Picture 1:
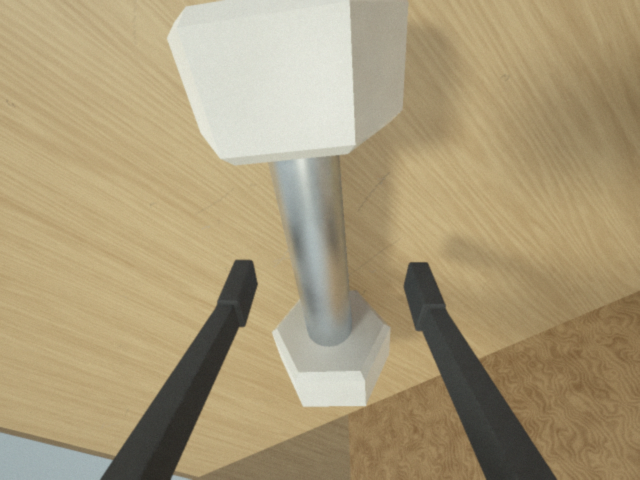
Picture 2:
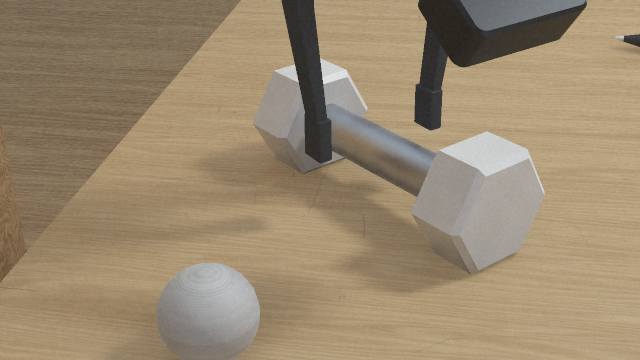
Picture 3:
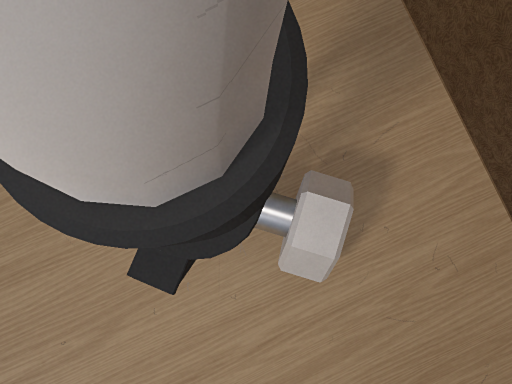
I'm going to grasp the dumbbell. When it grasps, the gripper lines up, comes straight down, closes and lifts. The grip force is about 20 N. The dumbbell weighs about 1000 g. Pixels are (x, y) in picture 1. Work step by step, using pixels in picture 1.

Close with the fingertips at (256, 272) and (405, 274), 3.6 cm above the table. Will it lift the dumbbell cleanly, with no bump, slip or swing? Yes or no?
Way in: clear.
The fingers overlap it by 0.4 cm from their tips.
They meet a corner or a slope.
That's too steep for friction to hold.
Answer: No
